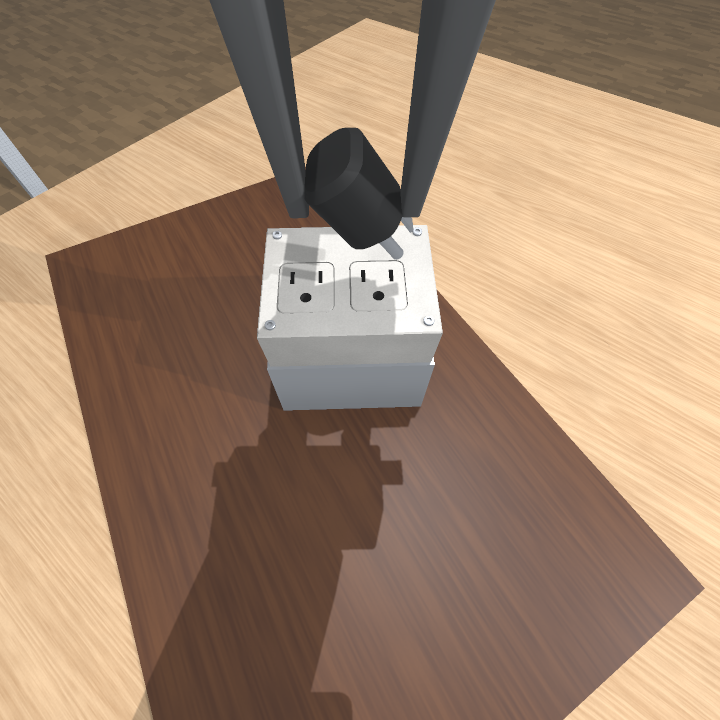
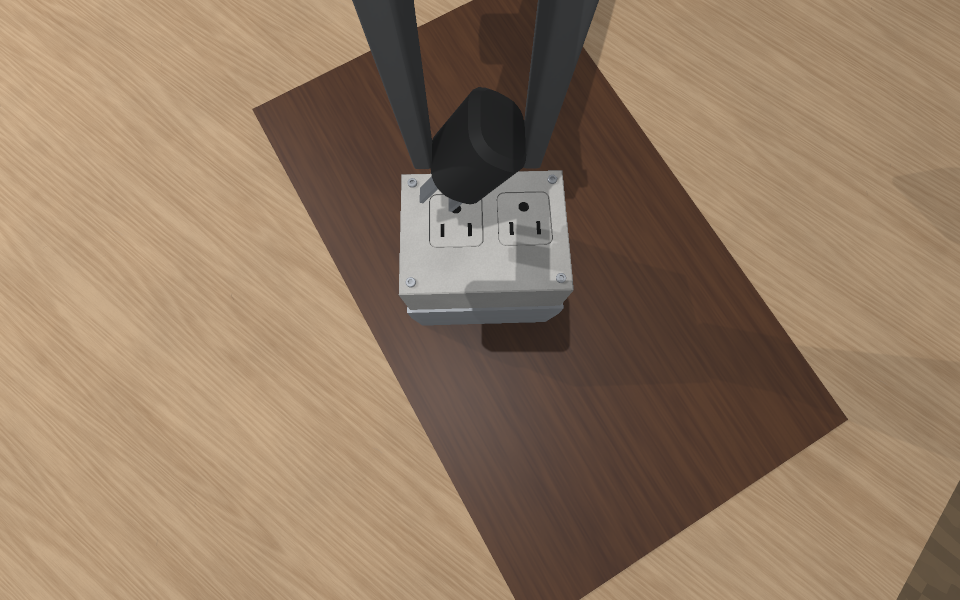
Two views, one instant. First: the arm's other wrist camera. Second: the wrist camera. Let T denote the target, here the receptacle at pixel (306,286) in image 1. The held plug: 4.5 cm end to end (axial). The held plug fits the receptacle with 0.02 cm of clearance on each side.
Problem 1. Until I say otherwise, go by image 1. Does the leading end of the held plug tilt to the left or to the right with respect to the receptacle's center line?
Right
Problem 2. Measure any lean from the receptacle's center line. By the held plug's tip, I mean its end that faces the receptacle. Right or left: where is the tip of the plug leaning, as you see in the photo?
right
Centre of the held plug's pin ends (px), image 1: [397, 243]
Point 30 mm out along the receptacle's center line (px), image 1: [297, 239]
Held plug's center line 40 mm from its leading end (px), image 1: [336, 170]
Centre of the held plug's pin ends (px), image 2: [435, 189]
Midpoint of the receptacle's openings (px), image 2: [524, 218]
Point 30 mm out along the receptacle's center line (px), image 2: [533, 183]
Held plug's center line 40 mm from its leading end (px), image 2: [494, 133]
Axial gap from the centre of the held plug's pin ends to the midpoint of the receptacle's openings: 27 mm
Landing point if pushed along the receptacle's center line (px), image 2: [442, 219]
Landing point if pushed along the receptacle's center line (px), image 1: [392, 284]
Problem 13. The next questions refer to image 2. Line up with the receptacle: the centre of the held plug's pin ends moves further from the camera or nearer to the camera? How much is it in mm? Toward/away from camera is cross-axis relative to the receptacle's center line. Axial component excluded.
Further, 2 mm
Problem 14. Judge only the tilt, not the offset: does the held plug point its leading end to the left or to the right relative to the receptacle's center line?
Left
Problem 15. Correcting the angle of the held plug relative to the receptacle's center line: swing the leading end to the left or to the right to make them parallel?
Right
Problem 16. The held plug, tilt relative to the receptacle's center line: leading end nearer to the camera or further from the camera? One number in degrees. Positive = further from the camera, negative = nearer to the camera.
-1
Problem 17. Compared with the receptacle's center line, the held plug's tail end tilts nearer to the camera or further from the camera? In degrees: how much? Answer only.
Further, 1°
